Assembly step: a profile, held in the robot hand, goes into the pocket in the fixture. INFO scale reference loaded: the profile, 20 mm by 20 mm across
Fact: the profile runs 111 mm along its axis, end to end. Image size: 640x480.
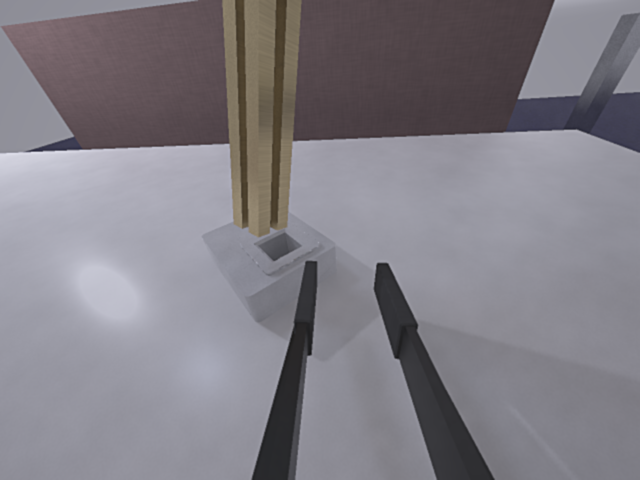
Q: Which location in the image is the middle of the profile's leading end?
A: x=260, y=225
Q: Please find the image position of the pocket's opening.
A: x=279, y=243
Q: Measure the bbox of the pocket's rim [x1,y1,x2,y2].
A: [257, 230, 302, 259]
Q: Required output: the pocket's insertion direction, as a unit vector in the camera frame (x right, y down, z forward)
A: [0.07, 0.78, 0.62]
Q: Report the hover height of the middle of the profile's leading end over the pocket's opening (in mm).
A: 21 mm
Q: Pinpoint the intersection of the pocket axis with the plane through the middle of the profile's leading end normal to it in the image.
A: x=272, y=215
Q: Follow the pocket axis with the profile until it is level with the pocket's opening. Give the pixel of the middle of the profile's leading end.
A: x=268, y=254
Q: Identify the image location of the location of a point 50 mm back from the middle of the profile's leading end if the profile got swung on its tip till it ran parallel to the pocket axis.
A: x=233, y=125
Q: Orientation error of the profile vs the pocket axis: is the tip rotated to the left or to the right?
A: Left
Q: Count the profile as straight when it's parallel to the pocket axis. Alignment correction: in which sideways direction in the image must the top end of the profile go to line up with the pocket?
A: Left
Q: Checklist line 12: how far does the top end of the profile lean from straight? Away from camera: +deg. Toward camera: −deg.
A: 7.4°
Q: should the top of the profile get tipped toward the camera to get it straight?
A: yes
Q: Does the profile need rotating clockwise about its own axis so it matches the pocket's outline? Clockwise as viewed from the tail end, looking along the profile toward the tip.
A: Yes
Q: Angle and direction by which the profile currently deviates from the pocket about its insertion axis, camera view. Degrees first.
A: 13.1° counterclockwise
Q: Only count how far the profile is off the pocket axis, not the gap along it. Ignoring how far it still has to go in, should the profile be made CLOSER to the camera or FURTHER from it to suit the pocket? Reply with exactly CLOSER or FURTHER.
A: FURTHER
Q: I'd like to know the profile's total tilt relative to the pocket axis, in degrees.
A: 15.5°
